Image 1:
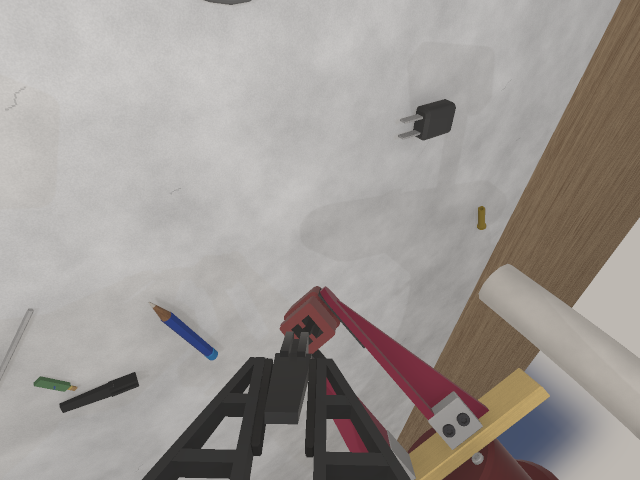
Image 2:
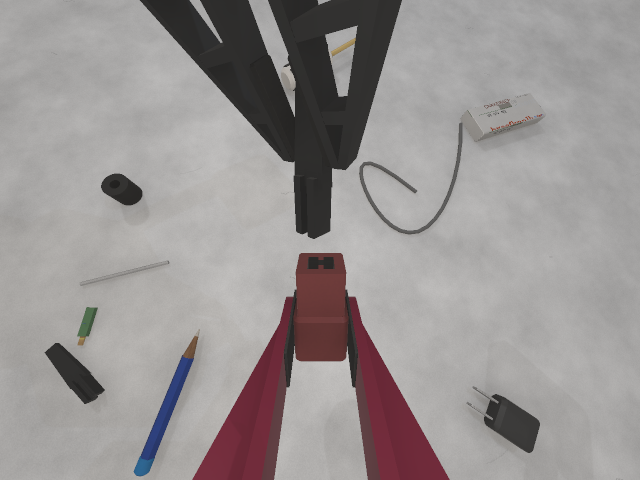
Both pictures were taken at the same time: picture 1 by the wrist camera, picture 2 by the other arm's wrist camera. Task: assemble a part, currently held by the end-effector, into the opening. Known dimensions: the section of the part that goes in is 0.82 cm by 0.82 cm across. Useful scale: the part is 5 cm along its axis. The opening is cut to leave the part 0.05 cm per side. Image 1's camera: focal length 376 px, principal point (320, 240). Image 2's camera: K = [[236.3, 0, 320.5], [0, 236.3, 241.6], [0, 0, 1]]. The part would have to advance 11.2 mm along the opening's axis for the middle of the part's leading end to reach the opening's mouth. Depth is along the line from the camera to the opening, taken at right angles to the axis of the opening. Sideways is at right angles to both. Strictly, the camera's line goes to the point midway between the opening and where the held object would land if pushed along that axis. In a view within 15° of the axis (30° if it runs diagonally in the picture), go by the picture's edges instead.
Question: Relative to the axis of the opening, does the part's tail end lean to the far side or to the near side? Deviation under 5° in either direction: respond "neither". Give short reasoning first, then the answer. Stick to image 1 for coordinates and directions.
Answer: If it were straight, the part would be seen about 19° from end-on
It's seen about 21° from end-on
Its tail end leans 21 - 19 = 2° to the far side, so its tip points to the near side
Final answer: neither
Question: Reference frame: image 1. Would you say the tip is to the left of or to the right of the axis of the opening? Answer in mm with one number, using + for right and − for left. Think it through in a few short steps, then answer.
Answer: Tip at (297, 342), opening at (307, 331)
Gap along the axis ≈ 11.2 mm
Pushed straight in, it lands at (301, 333)
Its miss has a component of 4.3 px left
Scale that way ≈ 2.51 px/mm
Offset = 4.3 / 2.51 = 1.7 mm
Final answer: -1.7
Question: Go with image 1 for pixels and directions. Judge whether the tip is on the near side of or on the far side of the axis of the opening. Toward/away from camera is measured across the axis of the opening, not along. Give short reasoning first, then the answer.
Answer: Image 1: tip at (297, 342), opening at (307, 331)
Image 2: tip at (313, 232), opening at (320, 262)
Let g be the gap along the axis, d the offset away from image 1's camera, and s the offset to the right in image 1
s ≈ -1.7 mm
In image 1 it looks 5.1 mm out along the axis: 0.28 g + 0.96 d + 0.02 s = 5.1
In image 2 it looks 10.3 mm out along the axis: 0.89 g - 0.19 d - 0.41 s = 10.3
Solving: g = 11.2 mm, d = 2.1 mm
Final answer: far side
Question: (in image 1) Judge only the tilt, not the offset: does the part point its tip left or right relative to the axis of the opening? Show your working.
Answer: Tip at (297, 342)
30 mm back along its center line: (289, 379)
If it were straight, that would be at (282, 373)
The difference has a component of 8.7 px right
At about 3.45 px/mm, that's 8.7 / 3.45 = 2.5 mm
Its tail end leans asin(2.5 / 30) = 5° that way, so its tip points left
Final answer: left
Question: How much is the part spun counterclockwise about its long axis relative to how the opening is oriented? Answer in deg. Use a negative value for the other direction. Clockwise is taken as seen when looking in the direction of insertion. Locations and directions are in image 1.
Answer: -42
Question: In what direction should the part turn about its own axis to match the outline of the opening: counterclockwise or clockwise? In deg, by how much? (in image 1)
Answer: counterclockwise, 42°
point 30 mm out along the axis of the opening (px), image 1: (296, 356)
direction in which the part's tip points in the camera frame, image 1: [0.02, -0.09, 1.00]
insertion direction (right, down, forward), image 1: [0.08, -0.03, 1.00]
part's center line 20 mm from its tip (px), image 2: (312, 171)
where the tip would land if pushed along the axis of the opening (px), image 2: (313, 261)
